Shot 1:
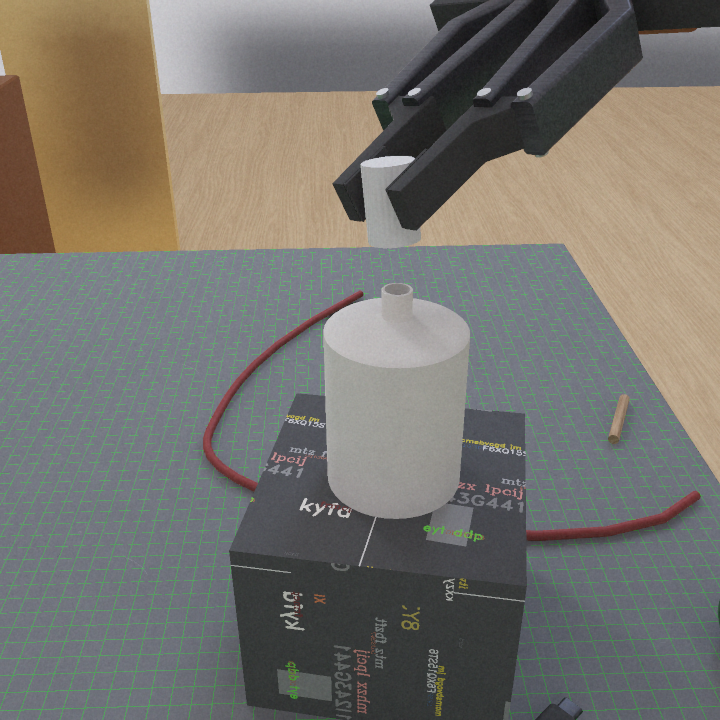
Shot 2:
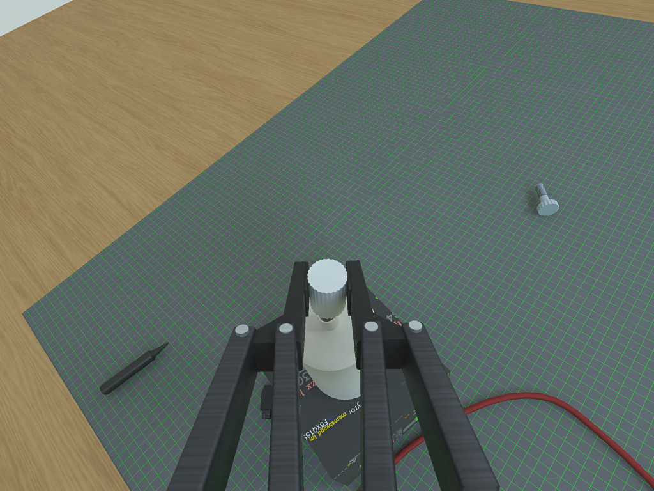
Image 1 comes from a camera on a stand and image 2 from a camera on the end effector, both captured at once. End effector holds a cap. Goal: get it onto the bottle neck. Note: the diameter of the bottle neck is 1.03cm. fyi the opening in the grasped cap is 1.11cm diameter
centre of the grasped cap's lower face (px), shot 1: [394, 240]
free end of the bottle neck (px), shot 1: [397, 289]
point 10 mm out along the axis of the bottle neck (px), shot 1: [397, 261]
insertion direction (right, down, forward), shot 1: [0.01, 0.86, 0.51]
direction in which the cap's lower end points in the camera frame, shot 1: [0.10, 0.91, 0.41]
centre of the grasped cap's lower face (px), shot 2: [328, 302]
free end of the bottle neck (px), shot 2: [327, 314]
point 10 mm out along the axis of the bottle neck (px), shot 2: [323, 305]
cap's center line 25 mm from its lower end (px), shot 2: [327, 275]
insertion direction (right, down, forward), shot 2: [0.16, 0.57, 0.81]
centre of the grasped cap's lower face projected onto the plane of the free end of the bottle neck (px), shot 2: [332, 316]
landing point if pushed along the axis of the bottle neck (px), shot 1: [393, 285]

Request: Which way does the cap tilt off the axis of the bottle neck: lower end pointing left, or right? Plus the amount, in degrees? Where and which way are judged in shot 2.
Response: left, 8.0 degrees

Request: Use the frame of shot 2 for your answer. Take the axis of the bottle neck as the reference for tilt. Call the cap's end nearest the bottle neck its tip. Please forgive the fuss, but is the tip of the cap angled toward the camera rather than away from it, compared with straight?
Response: No

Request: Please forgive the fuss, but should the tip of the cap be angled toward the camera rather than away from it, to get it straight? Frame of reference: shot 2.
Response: Yes

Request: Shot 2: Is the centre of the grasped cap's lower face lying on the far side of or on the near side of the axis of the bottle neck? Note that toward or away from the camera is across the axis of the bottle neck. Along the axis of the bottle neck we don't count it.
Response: near side

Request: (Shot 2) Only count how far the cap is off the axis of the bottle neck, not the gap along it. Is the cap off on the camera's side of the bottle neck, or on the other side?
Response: the camera's side

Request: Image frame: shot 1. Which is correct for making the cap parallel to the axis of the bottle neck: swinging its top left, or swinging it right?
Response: right

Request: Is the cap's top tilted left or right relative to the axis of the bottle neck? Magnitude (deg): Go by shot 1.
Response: left, 5.9 degrees

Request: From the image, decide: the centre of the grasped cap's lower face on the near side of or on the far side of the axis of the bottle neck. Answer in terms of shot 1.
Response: far side
